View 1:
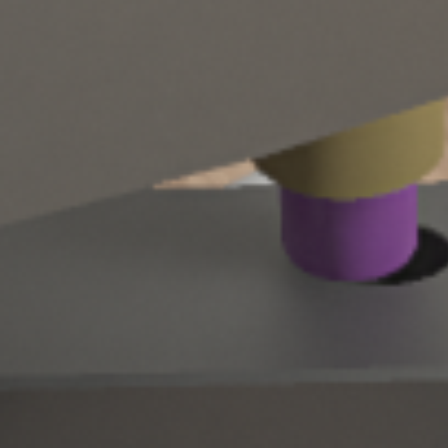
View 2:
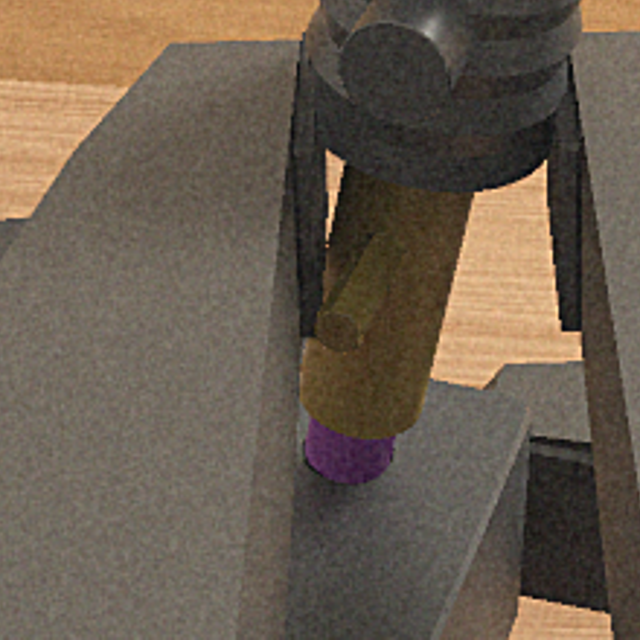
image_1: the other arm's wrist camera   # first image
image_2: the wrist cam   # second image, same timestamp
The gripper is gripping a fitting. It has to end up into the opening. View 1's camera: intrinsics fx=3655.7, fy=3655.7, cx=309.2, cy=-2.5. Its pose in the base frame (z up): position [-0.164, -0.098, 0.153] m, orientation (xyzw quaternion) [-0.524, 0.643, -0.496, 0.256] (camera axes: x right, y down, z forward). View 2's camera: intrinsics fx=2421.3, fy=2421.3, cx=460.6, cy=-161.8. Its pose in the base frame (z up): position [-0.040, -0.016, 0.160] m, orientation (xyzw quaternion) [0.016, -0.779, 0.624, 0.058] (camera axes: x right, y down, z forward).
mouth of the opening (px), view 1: [379, 251]
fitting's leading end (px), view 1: [349, 243]
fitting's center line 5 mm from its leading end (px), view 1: [346, 138]
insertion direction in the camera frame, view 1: [0.01, 0.93, 0.38]
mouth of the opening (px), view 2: [346, 449]
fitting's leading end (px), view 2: [346, 454]
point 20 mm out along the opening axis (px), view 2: [355, 173]
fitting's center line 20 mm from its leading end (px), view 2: [405, 194]
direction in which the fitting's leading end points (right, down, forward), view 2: [-0.19, 0.87, 0.45]
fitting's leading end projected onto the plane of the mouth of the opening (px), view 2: [346, 462]
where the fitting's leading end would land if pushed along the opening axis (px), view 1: [350, 256]
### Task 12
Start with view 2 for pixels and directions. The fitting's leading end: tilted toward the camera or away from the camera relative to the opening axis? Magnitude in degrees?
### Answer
3.9° away
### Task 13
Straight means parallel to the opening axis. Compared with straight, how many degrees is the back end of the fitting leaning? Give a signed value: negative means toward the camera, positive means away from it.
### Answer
-3.9°
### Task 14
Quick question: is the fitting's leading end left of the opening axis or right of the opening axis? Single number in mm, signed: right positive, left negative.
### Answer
0.0
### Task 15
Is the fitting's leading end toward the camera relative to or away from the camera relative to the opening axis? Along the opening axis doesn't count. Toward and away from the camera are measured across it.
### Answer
toward
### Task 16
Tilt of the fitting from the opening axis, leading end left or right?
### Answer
left
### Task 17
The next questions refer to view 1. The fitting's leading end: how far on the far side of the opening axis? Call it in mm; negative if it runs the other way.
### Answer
-0.4
